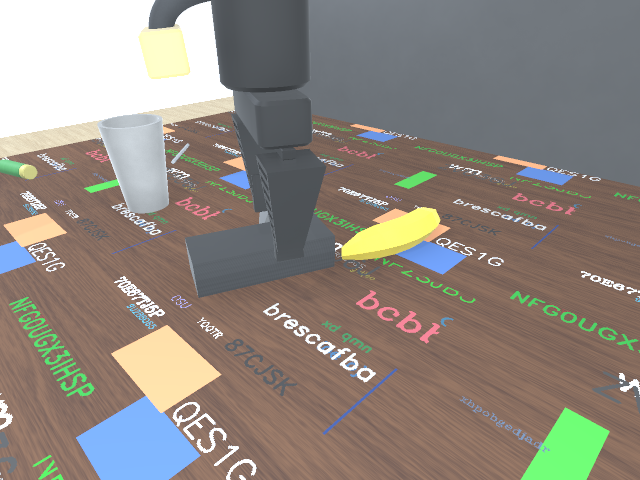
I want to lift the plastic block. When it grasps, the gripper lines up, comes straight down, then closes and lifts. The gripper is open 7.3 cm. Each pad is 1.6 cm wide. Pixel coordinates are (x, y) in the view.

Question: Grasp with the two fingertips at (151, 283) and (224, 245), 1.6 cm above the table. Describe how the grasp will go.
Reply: A finger hits the plastic block on the way in.
